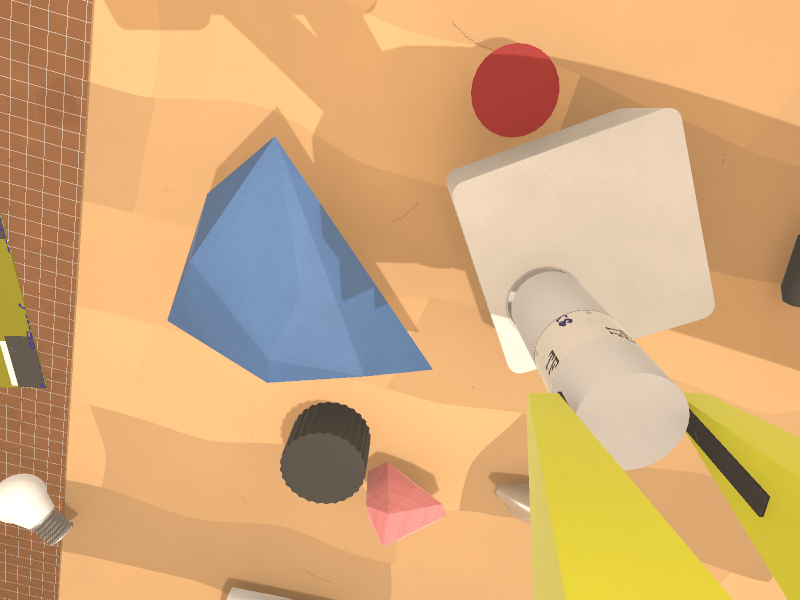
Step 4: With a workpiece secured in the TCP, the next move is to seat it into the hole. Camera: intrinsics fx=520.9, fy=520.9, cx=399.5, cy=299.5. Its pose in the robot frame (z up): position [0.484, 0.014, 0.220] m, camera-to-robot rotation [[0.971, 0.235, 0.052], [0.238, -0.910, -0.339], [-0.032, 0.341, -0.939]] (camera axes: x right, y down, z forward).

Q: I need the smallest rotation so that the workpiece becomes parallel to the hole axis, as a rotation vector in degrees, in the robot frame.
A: [-1, -2, 0]
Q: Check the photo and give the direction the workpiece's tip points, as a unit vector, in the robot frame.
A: [-0.04, 0.02, -1.00]
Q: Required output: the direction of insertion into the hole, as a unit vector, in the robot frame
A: [0.00, 0.00, -1.00]
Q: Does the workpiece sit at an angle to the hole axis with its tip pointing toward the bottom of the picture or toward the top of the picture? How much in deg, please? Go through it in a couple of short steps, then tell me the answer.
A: Tip at [547, 305]
50 mm back along its center line: [601, 382]
If it were straight, that would be at [595, 377]
The difference has a component of 5.2 px toward the bottom of the picture
At about 3.64 px/mm, that's 5.2 / 3.64 = 1.4 mm
Its tail end leans asin(1.4 / 50) = 2° that way, so its tip points toward the top of the picture
=> 2° up
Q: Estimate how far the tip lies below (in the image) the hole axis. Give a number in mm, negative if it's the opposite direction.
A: -4.6
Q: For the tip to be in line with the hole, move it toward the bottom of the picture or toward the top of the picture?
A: Down
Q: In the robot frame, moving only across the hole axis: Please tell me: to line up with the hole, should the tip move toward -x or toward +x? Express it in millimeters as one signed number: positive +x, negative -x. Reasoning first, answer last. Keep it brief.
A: Move to the right ≈ 2.6 mm, along [0.97, 0.24, 0.00]
Move toward the bottom of the picture ≈ 4.6 mm, along [0.24, -0.97, 0.00]
x: 2.6 × 0.97 + 4.6 × 0.24 = 3.6 mm
=> 3.6
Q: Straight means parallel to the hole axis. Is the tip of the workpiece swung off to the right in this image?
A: No.
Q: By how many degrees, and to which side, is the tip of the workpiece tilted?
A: 2° to the left
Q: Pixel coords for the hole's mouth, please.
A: [544, 303]
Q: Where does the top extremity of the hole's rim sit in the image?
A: [548, 269]
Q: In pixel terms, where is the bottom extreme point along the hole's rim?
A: [541, 337]
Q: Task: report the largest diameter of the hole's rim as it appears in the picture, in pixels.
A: 75
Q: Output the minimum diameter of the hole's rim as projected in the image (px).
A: 67
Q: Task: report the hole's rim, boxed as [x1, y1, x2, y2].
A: [508, 269, 581, 337]
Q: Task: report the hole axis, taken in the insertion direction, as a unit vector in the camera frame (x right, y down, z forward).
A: [0.03, -0.34, 0.94]
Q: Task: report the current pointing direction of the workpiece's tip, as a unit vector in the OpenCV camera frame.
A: [0.00, -0.37, 0.93]
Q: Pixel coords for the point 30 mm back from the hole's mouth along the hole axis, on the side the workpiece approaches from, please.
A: [567, 337]
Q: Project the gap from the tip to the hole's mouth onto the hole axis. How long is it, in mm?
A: 14.0 mm
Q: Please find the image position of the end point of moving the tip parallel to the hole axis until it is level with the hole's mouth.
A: [538, 292]
